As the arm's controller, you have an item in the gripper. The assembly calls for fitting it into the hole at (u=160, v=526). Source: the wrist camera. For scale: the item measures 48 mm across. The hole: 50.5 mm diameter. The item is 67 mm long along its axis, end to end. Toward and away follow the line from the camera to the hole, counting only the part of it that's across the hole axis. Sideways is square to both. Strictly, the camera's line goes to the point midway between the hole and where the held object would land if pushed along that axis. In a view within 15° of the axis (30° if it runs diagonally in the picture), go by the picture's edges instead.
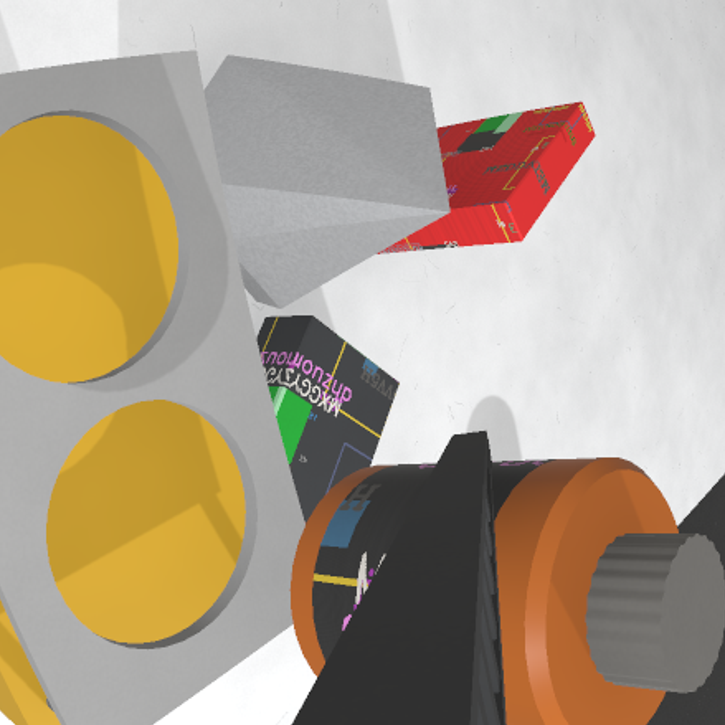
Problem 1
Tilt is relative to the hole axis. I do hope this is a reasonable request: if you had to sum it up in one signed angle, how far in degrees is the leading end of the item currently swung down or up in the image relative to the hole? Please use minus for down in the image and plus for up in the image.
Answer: -5°
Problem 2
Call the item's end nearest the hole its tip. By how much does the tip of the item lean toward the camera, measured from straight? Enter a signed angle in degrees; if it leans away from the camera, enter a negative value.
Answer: -5°
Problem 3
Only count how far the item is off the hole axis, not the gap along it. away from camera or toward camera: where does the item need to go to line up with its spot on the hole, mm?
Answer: toward camera, 31.7 mm
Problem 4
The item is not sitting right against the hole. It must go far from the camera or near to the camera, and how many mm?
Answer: Near to the camera, by 31.7 mm.
